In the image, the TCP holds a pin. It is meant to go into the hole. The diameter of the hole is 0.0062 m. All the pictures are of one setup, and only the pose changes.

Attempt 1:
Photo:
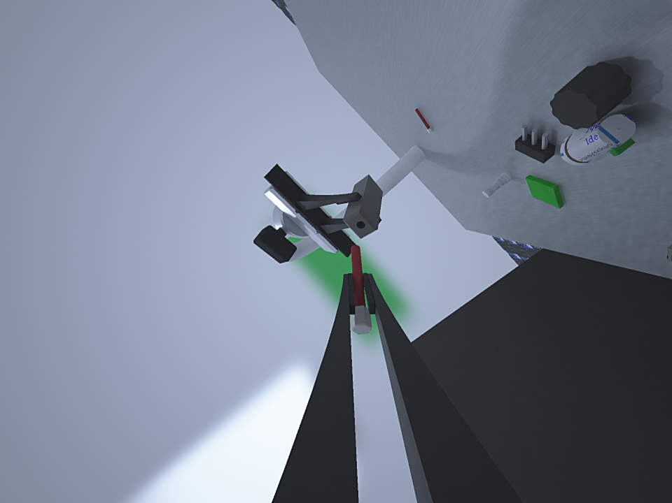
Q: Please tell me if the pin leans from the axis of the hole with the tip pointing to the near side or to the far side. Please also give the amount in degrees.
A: Far side, 2 degrees
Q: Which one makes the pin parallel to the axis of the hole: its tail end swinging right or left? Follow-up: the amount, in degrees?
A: Left, 11 degrees
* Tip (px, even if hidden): (355, 247)
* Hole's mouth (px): (360, 225)
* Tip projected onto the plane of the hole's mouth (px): (360, 224)
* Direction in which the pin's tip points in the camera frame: [0.01, -0.65, 0.76]
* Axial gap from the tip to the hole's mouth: 24 mm

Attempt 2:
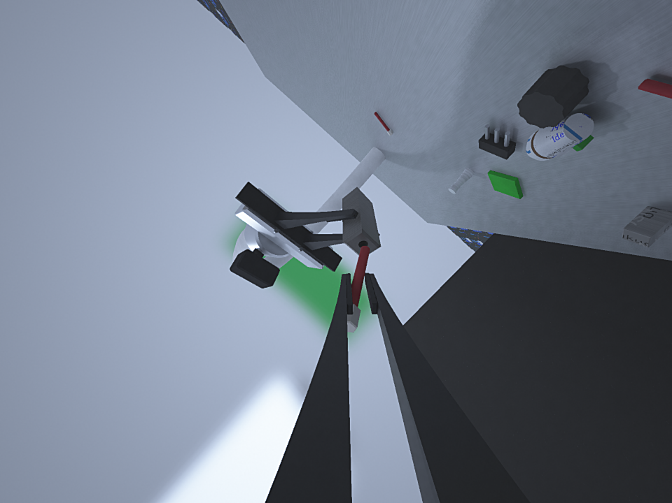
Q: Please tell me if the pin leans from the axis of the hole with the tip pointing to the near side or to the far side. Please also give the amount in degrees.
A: Far side, 3 degrees
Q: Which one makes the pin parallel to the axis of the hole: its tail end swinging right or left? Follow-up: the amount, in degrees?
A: Right, 13 degrees
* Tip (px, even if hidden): (365, 248)
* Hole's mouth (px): (363, 244)
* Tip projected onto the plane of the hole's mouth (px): (364, 242)
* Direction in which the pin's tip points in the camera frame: [0.23, -0.63, 0.74]
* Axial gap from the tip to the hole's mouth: 6 mm

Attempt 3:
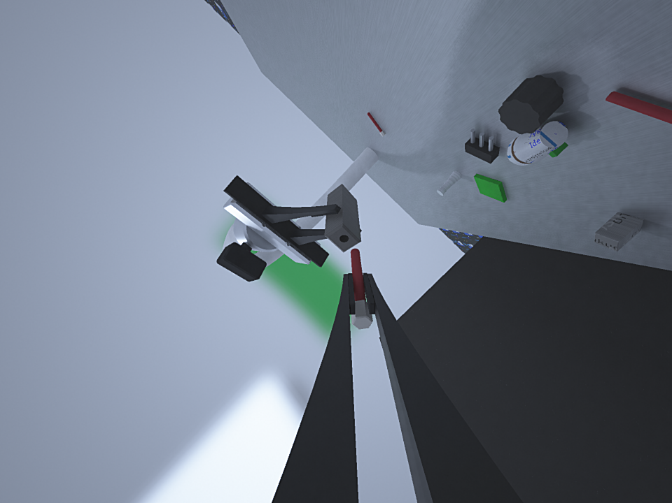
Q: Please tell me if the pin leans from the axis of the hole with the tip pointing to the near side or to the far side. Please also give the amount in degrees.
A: Far side, 8 degrees
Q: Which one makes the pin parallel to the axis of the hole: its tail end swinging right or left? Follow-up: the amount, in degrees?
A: Left, 1 degree
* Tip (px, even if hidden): (355, 251)
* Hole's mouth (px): (344, 238)
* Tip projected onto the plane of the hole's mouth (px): (354, 239)
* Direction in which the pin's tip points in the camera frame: [0.00, -0.55, 0.84]
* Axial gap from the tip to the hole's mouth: 12 mm

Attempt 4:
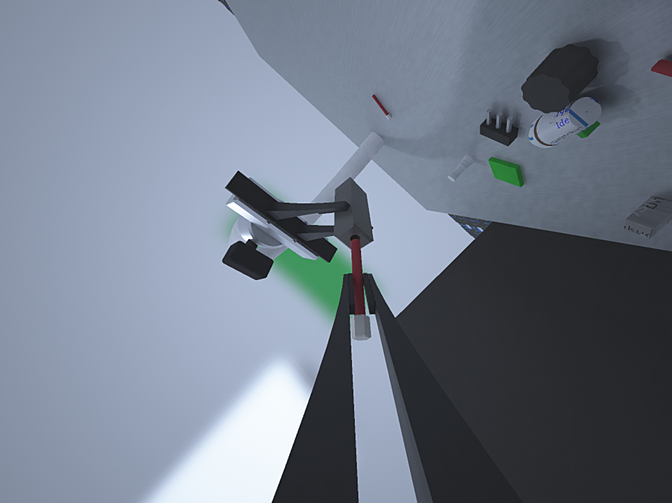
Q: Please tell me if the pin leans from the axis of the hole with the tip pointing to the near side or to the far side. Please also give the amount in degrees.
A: Near side, 13 degrees
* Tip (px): (355, 241)
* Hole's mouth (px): (355, 238)
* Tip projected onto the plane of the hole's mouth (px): (355, 236)
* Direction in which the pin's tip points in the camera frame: [-0.01, -0.83, 0.55]
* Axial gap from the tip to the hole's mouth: 4 mm

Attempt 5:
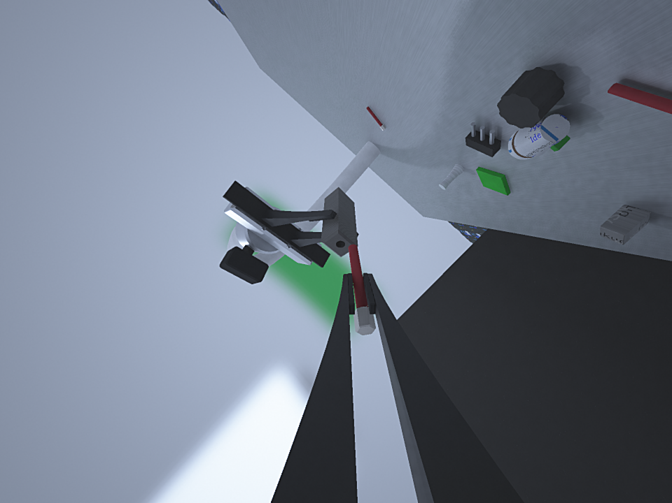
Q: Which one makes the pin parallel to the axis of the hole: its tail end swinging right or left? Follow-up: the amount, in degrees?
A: Left, 4 degrees
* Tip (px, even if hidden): (352, 246)
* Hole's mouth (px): (340, 244)
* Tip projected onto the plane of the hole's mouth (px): (352, 236)
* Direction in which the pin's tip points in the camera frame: [-0.06, -0.67, 0.74]
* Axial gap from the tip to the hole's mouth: 10 mm

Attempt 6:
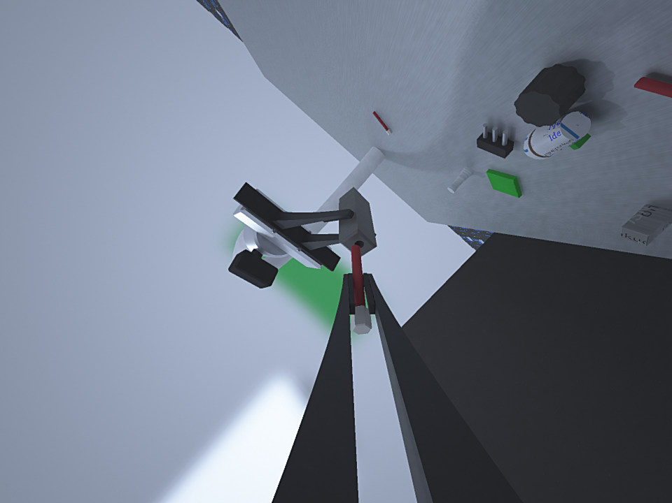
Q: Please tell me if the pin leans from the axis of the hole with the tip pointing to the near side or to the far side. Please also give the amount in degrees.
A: 0 degrees
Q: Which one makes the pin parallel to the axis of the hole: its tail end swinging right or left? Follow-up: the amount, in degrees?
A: 0 degrees
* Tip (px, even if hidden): (355, 247)
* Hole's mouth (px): (359, 244)
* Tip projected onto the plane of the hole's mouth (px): (355, 242)
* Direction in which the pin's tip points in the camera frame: [0.01, -0.65, 0.76]
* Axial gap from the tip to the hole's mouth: 5 mm

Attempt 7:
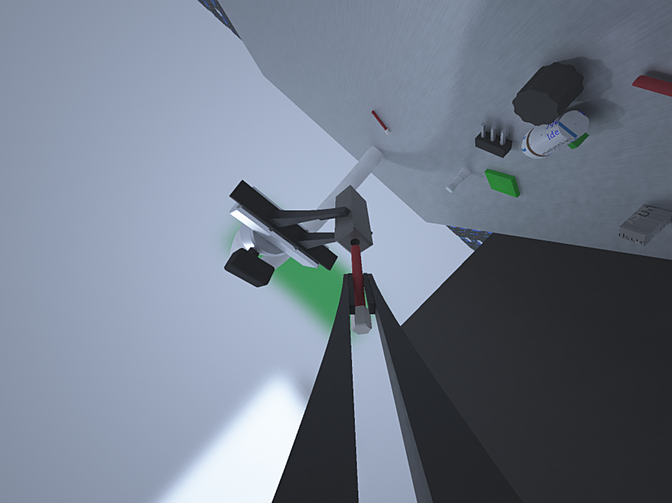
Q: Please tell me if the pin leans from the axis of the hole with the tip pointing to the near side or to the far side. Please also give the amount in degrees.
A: 0 degrees
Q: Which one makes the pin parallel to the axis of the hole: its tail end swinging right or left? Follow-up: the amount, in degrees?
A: 0 degrees
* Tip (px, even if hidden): (355, 247)
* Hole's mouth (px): (355, 242)
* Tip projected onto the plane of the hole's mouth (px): (355, 242)
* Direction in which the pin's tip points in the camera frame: [0.01, -0.65, 0.76]
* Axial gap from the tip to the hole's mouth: 5 mm

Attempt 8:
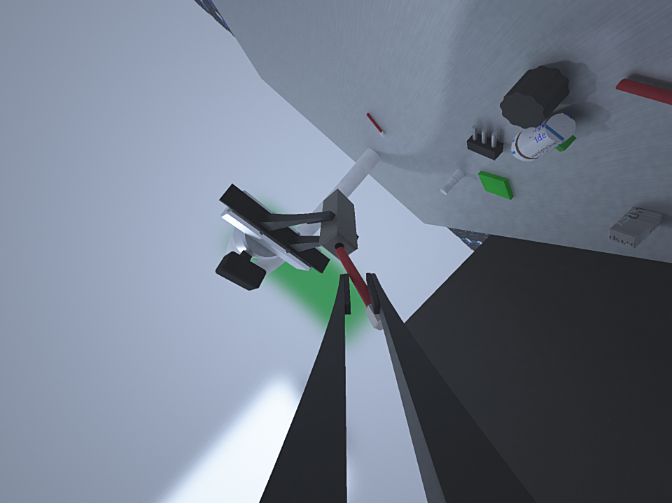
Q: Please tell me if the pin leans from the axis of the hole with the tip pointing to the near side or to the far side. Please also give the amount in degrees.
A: Far side, 1 degree
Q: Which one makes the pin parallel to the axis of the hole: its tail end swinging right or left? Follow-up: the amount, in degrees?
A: Left, 20 degrees
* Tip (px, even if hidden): (339, 250)
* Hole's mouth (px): (339, 246)
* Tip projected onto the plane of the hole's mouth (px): (339, 245)
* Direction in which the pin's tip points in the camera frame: [-0.34, -0.59, 0.73]
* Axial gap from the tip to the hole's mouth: 5 mm
